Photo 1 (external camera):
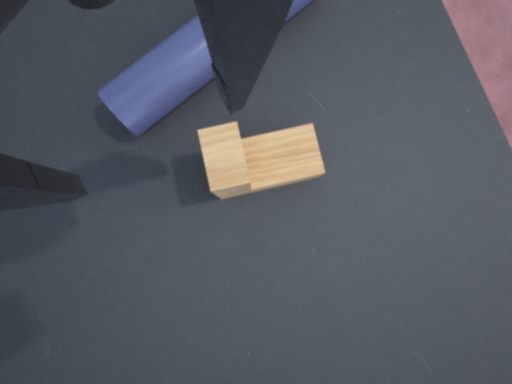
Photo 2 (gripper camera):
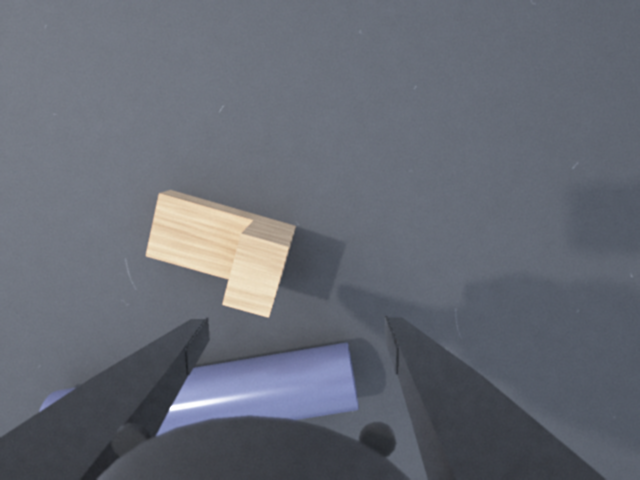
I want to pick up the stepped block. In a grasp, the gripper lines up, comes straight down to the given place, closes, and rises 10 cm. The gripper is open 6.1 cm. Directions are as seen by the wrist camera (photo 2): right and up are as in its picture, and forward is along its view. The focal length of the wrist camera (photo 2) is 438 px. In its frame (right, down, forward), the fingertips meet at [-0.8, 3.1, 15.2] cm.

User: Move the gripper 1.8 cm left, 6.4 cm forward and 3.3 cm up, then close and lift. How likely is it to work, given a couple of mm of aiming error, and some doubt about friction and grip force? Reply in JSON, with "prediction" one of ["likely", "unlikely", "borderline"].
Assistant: {"prediction": "likely"}
